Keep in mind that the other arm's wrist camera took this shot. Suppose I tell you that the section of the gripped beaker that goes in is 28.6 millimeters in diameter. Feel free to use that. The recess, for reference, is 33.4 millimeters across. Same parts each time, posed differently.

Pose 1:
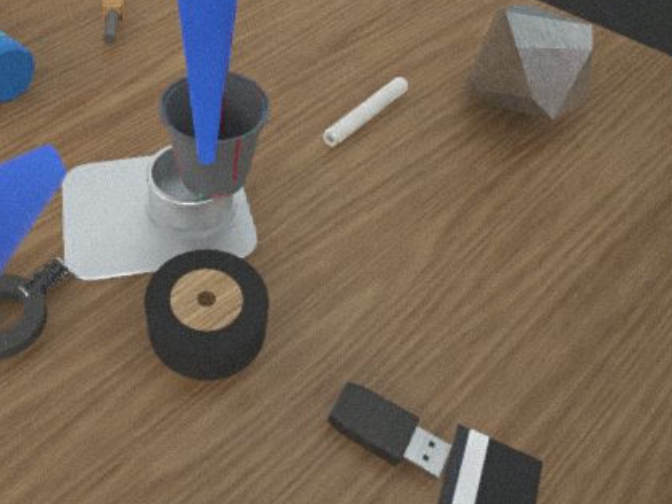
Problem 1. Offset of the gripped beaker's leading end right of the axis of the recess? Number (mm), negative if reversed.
10.1
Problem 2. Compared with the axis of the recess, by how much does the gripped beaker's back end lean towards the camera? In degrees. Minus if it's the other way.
0
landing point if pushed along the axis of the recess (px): (213, 174)
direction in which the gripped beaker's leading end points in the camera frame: [0.04, 0.68, 0.73]
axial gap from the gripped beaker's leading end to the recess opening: 0.6 mm

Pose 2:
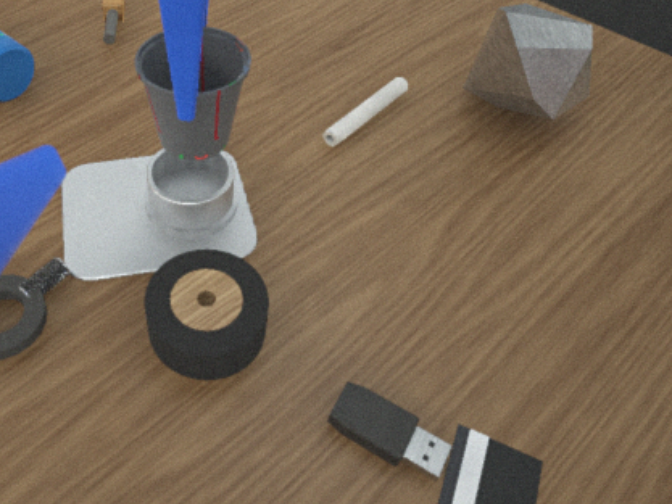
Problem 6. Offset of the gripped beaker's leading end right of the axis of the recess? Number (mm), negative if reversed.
2.2
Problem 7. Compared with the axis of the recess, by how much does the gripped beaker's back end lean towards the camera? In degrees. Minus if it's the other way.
0
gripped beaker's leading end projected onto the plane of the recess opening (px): (195, 169)
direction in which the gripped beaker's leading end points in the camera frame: [0.03, 0.69, 0.73]
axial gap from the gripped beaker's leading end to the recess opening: 19.6 mm

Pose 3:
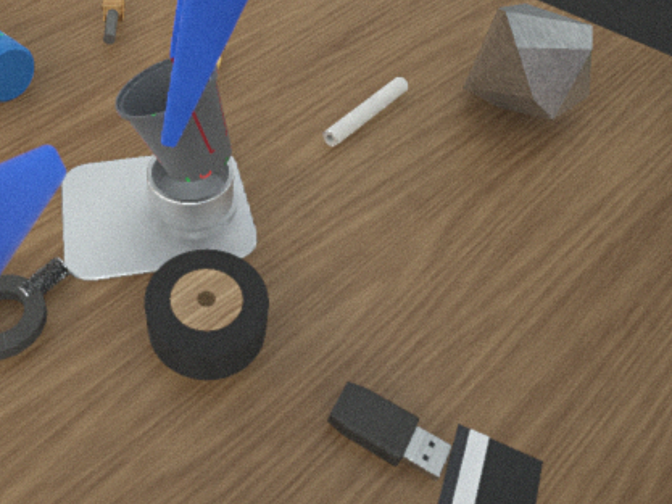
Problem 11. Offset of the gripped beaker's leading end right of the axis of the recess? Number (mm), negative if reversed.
4.2
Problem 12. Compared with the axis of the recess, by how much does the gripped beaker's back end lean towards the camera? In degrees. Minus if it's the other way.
-10
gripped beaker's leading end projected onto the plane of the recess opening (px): (200, 172)
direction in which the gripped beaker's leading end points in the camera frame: [0.37, 0.74, 0.56]
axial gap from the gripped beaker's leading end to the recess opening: 7.9 mm

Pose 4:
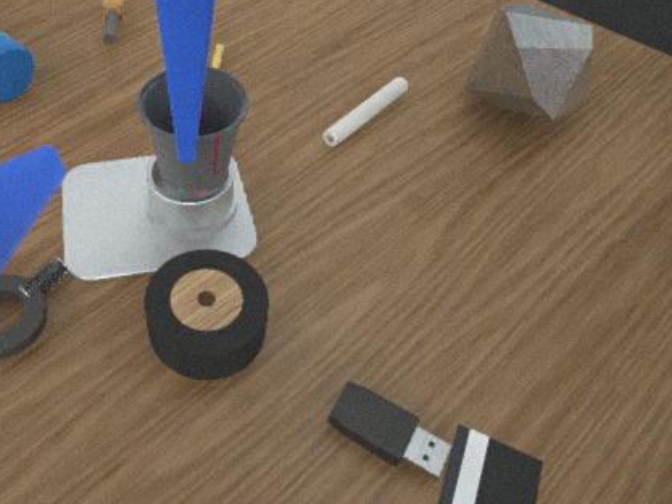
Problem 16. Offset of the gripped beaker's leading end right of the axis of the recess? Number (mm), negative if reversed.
1.6
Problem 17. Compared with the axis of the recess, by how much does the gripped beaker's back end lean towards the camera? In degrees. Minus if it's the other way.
1
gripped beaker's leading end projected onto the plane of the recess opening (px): (194, 173)
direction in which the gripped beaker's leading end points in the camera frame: [0.03, 0.67, 0.74]
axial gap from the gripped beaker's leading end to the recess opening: 3.1 mm
